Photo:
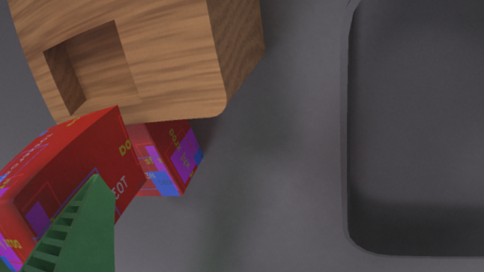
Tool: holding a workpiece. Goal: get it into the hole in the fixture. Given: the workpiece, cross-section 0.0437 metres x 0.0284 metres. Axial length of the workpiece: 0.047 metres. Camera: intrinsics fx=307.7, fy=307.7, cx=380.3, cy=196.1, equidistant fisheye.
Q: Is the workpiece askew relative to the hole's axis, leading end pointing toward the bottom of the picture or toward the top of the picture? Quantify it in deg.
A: down, 8 degrees
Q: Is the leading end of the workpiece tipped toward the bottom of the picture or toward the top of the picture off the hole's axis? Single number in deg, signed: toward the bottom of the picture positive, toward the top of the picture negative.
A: +8
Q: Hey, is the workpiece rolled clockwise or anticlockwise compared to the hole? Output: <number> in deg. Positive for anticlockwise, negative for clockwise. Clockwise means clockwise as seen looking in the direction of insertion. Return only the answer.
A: +3
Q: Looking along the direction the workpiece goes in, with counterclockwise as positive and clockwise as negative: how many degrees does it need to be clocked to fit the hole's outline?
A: -3°
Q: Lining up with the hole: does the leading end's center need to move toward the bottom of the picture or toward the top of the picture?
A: up
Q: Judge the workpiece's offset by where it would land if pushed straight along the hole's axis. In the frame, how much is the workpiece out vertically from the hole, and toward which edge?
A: 22.9 mm, toward the bottom edge
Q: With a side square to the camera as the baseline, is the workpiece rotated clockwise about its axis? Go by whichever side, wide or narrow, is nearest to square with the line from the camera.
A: yes
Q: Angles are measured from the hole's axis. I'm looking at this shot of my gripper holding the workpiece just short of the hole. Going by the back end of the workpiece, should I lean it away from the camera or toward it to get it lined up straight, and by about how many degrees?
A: Away from the camera, 8°
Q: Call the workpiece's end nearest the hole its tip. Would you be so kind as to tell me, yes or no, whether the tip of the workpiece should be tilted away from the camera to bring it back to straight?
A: No
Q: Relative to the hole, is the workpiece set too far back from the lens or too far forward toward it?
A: Too far back from the lens, 9.2 mm.
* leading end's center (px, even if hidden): (93, 151)
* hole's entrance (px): (86, 74)
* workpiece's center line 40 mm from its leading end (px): (25, 227)
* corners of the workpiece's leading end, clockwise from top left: (50, 128), (118, 106), (146, 177), (77, 186)
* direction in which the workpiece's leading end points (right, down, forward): [-0.08, -0.61, 0.78]
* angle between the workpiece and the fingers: 13 degrees
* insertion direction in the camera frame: [0.00, -0.74, 0.67]
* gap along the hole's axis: 12.3 mm
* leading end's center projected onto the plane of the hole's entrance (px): (110, 130)
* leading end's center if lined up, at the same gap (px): (64, 94)
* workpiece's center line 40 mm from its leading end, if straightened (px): (34, 243)
